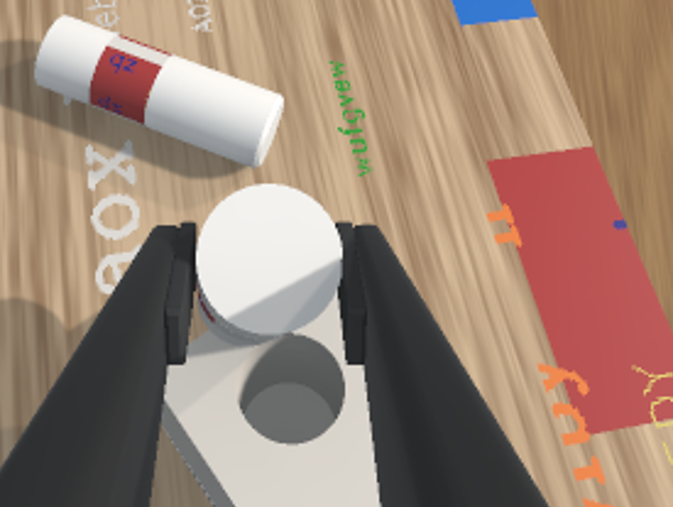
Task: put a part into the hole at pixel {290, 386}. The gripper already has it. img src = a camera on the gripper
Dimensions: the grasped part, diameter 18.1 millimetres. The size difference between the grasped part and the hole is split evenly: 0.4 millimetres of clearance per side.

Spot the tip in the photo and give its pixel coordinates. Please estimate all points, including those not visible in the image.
[246, 294]
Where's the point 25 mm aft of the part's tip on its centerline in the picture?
[254, 281]
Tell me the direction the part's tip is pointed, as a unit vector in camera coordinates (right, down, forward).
[-0.07, 0.35, 0.93]
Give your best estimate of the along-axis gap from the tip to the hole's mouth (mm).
3 mm
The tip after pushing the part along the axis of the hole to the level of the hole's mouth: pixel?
[246, 301]
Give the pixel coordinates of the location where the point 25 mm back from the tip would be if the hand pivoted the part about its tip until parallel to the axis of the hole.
[242, 227]
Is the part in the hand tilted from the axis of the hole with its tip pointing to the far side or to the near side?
Far side
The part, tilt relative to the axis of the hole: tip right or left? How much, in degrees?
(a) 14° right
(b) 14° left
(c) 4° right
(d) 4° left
d
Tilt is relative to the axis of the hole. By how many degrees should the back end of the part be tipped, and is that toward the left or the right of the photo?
4°, toward the left.
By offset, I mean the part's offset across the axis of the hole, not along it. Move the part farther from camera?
No
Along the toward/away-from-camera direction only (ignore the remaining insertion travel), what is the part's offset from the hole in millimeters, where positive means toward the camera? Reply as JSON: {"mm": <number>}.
{"mm": -16}
